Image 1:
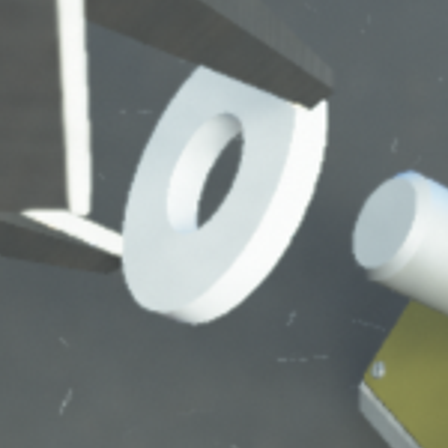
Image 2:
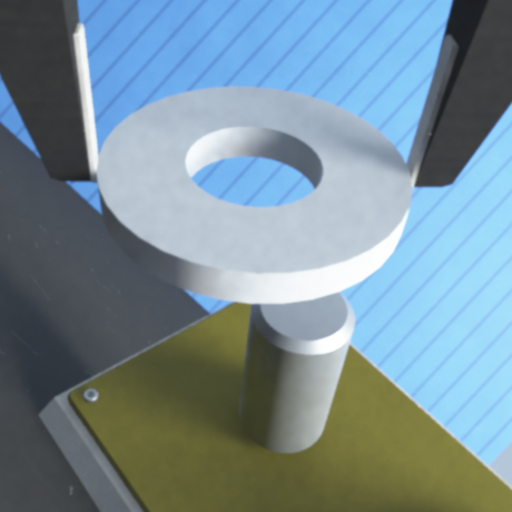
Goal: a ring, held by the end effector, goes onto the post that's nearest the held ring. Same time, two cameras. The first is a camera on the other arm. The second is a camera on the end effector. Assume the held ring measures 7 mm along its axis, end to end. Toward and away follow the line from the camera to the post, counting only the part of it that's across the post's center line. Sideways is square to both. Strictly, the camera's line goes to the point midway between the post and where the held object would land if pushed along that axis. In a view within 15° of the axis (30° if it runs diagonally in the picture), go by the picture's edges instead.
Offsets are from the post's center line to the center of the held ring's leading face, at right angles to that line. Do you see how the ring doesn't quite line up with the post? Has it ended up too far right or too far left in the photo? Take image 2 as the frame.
It's ended up too far left.
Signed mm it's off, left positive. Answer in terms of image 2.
14.2 mm
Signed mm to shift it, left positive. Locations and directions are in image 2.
-14.2 mm
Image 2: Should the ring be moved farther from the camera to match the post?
No
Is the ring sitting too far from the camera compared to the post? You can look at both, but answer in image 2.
Yes
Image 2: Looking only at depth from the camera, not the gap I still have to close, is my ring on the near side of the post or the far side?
It's on the far side.
